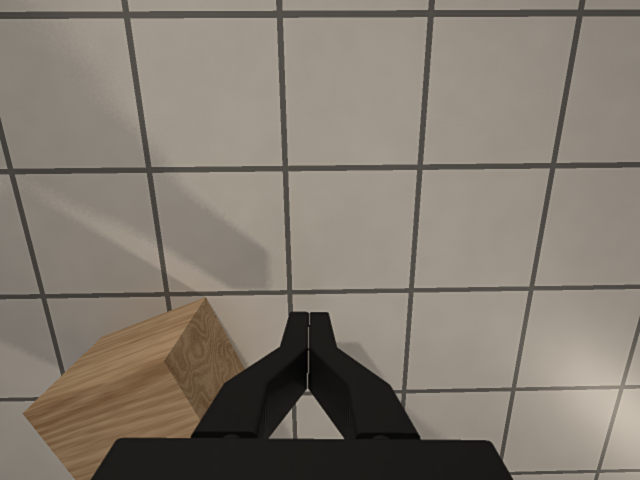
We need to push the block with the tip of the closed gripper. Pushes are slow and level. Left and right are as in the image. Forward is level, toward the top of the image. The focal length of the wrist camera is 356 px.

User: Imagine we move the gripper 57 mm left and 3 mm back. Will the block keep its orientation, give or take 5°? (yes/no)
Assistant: no

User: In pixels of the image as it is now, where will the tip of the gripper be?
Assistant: [176, 338]

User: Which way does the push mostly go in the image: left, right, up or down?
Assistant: left

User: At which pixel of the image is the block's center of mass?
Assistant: [154, 389]
